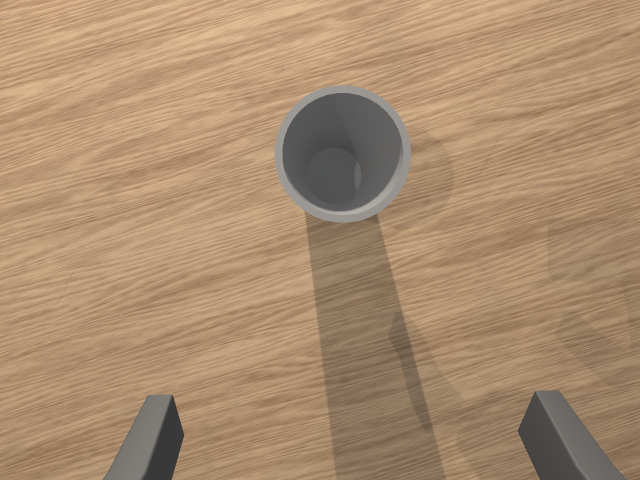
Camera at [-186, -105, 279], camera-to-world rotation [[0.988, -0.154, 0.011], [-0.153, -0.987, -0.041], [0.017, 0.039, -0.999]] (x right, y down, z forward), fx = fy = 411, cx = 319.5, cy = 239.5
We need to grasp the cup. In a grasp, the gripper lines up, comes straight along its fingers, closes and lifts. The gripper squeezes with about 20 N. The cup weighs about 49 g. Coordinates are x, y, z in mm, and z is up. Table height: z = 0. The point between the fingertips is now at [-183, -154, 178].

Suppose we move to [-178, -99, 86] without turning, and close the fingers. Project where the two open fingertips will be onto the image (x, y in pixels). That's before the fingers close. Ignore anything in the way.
[235, 208] and [421, 207]

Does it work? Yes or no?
No

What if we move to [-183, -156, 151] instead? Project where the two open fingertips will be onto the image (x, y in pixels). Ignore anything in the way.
[207, 382] and [483, 379]

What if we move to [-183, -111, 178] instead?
[149, 245] and [502, 243]

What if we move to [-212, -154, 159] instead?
[103, 401] and [397, 397]
